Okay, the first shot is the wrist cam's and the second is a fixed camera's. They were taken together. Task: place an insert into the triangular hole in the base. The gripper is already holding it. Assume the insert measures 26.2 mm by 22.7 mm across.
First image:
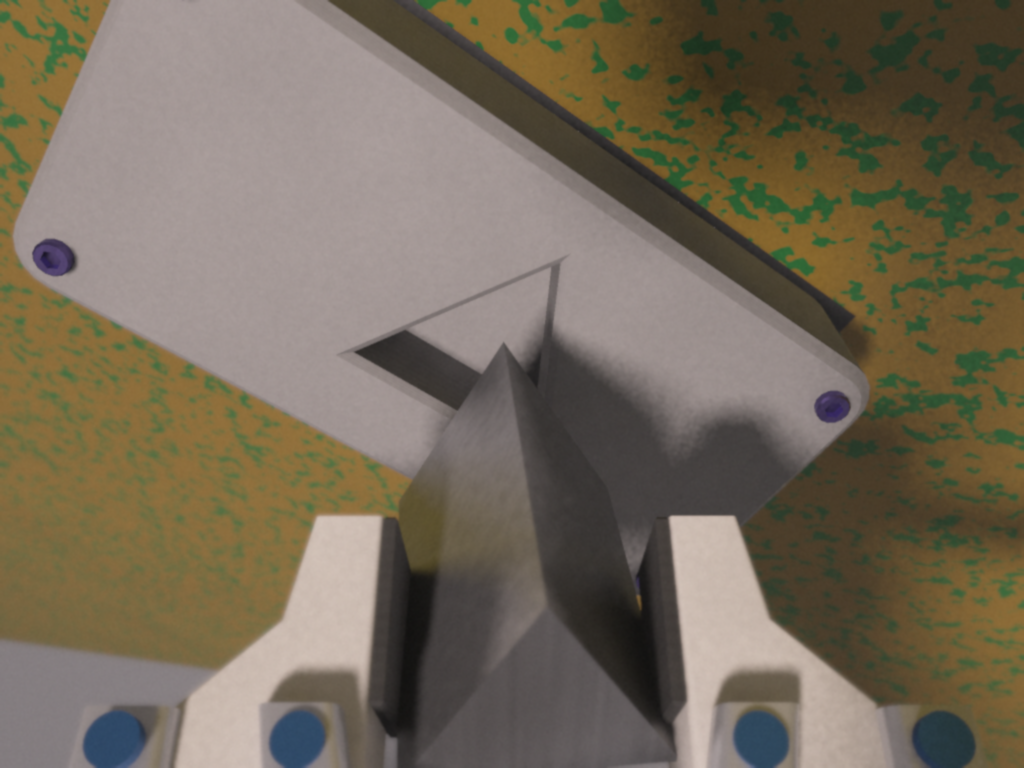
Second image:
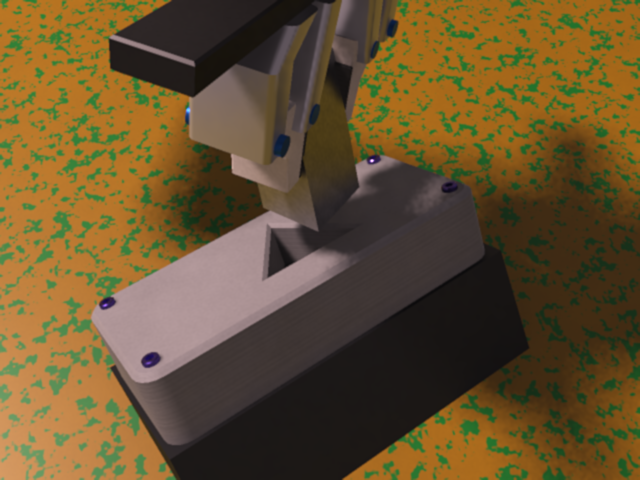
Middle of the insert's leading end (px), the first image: (503, 447)
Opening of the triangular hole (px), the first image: (483, 365)
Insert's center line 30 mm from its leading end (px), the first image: (532, 651)
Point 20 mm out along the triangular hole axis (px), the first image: (478, 462)
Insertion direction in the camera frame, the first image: [0.00, -0.53, 0.85]
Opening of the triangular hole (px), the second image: (297, 241)
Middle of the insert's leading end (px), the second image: (313, 208)
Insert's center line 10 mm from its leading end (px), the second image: (306, 172)
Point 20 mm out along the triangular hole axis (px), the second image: (273, 174)
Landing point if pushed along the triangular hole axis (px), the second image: (322, 235)
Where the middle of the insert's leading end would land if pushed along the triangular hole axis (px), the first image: (504, 409)
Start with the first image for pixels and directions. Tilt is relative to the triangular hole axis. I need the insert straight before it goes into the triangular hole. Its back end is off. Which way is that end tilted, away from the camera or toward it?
Away from the camera.
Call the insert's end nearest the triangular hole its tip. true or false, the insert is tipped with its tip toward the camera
true
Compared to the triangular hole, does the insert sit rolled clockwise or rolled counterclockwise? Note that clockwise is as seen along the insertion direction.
Counterclockwise
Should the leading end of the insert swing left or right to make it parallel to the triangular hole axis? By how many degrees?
Right, 6°
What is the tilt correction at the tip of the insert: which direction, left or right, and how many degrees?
Right, 6°
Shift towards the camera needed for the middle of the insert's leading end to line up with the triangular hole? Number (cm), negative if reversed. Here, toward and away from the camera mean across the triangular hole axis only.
0.6
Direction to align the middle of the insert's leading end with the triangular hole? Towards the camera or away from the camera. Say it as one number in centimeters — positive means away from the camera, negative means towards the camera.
-0.6
